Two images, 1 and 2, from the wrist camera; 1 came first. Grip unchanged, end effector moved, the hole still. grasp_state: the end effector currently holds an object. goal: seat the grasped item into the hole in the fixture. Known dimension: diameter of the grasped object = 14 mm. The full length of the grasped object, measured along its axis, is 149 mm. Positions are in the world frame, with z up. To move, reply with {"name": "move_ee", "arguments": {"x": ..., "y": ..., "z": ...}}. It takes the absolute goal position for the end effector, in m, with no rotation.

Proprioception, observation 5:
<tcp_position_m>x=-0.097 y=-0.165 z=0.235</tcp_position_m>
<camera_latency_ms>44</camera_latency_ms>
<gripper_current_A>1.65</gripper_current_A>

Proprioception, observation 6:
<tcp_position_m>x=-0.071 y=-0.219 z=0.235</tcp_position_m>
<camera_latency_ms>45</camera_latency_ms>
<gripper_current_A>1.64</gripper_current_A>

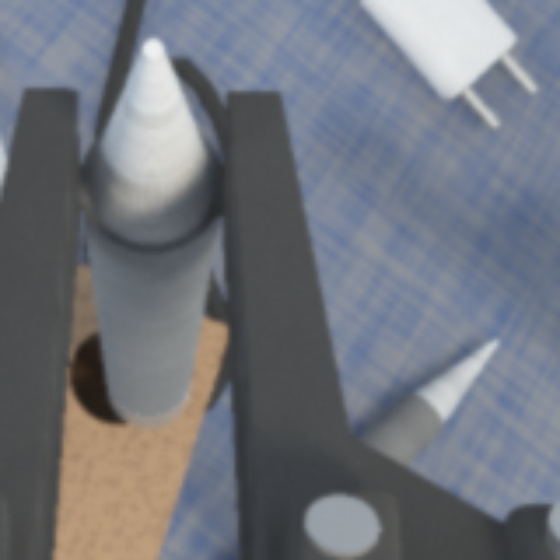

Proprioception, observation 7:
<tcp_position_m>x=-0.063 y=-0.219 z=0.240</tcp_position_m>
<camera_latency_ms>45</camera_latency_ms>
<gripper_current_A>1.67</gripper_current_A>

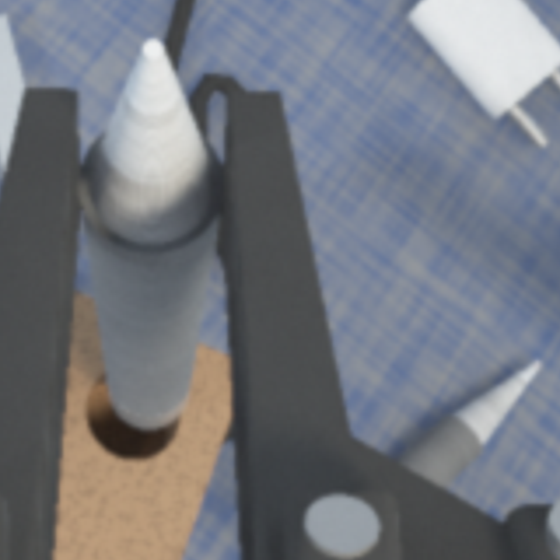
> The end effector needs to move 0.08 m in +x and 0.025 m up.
{"name": "move_ee", "arguments": {"x": 0.017, "y": -0.219, "z": 0.265}}

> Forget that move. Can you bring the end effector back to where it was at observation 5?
{"name": "move_ee", "arguments": {"x": -0.097, "y": -0.165, "z": 0.235}}
